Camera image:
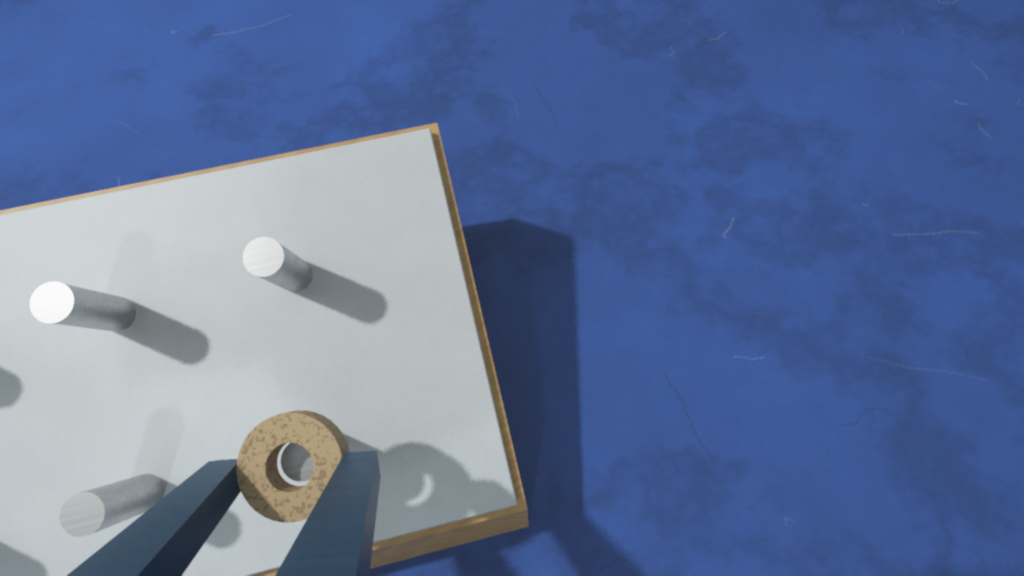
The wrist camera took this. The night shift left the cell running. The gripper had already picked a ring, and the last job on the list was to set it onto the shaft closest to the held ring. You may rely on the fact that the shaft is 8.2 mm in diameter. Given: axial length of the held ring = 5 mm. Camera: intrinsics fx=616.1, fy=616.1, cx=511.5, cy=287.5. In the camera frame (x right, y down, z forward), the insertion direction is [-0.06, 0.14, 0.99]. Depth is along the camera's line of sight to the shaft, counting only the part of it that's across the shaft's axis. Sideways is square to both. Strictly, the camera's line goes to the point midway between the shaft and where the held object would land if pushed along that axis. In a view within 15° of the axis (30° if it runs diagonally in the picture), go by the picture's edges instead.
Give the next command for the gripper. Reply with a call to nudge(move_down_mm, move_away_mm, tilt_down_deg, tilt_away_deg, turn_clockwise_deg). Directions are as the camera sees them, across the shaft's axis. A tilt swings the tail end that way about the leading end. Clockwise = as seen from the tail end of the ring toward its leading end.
nudge(-0.2, -0.1, 0, -6, 0)
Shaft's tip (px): (301, 460)
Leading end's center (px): (300, 462)
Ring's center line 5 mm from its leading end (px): (290, 466)
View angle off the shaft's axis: 16°
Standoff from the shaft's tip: 1.2 mm
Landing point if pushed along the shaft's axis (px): (301, 461)
